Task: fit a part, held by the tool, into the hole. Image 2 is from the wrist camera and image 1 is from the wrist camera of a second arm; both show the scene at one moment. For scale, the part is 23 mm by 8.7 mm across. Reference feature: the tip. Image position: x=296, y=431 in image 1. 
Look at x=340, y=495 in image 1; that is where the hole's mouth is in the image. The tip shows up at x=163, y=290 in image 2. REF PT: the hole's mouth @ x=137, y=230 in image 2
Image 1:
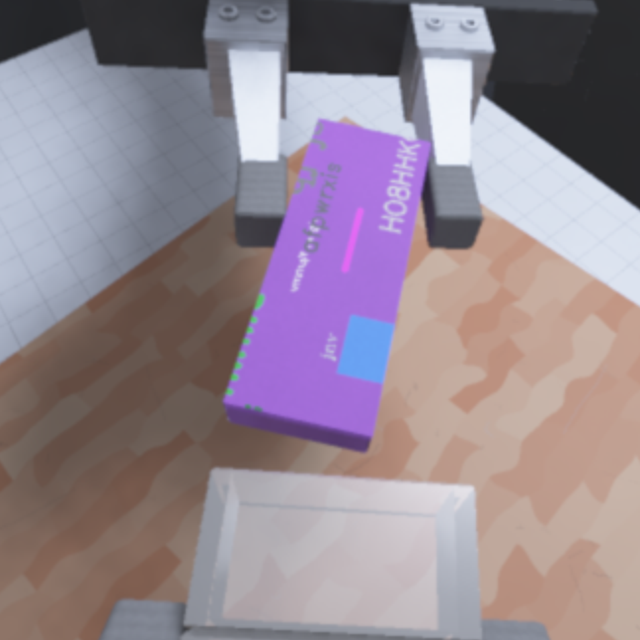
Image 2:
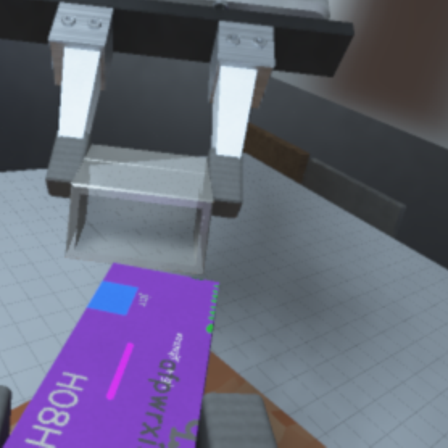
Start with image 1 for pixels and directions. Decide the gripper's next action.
Swing the part's back end 9 degrees left and 3 degrees farther from the camera, pivoting on its tip. Shift the part 7 mm right and 8 mm closer to the camera. Then slide it straight in.
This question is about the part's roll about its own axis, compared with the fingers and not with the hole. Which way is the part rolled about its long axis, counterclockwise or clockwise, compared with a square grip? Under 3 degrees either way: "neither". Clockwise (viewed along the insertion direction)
neither
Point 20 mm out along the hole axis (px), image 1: x=349, y=359
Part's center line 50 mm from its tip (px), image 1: x=362, y=179
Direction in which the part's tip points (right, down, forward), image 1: [-0.19, 0.81, -0.55]
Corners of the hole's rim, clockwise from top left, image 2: x=79, y=193, x=202, y=208, x=195, y=266, x=74, y=251
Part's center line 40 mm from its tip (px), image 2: x=115, y=428
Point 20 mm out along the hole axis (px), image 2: x=130, y=276
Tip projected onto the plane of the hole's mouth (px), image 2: x=164, y=263
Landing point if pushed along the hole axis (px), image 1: x=288, y=505
